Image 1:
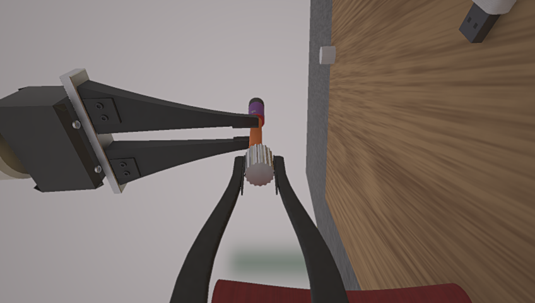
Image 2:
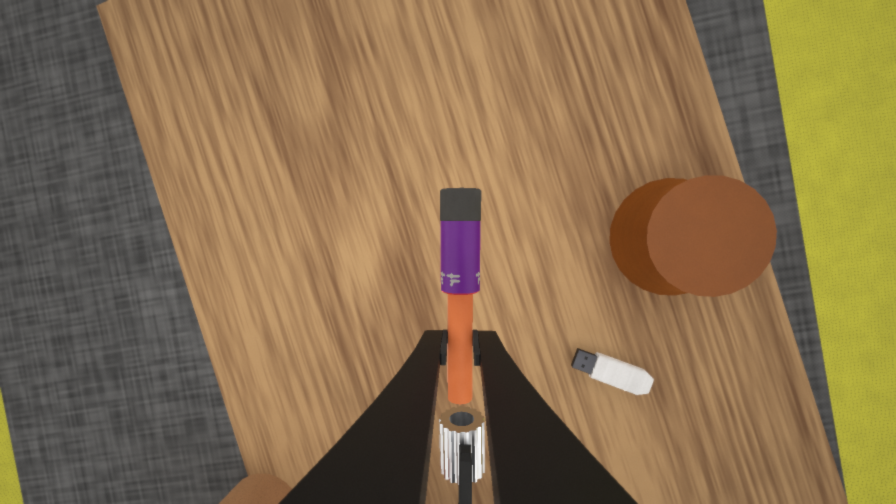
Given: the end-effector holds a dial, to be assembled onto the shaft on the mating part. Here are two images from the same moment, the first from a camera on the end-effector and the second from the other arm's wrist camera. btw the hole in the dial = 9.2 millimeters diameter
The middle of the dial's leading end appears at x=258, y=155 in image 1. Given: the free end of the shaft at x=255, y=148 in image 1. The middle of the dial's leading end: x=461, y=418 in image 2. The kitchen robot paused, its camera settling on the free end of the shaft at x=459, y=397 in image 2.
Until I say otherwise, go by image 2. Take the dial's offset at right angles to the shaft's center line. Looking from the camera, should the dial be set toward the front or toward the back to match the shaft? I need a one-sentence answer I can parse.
It should be set toward the front.
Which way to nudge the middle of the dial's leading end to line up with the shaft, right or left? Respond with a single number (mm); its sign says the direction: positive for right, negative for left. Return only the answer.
-0.7
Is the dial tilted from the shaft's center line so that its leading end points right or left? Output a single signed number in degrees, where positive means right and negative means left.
-1.3
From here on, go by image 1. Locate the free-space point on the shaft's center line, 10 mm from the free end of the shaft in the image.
x=255, y=156
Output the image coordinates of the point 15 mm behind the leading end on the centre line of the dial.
x=259, y=169
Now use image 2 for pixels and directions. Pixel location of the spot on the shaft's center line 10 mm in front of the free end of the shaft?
x=459, y=423
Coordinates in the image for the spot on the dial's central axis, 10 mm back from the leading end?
x=462, y=443
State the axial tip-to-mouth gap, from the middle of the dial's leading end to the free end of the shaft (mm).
9.3
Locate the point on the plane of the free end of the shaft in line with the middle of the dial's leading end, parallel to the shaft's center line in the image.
x=461, y=395
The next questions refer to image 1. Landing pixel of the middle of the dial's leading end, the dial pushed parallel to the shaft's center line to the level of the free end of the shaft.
x=258, y=147
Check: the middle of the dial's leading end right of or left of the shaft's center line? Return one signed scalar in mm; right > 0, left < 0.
2.1
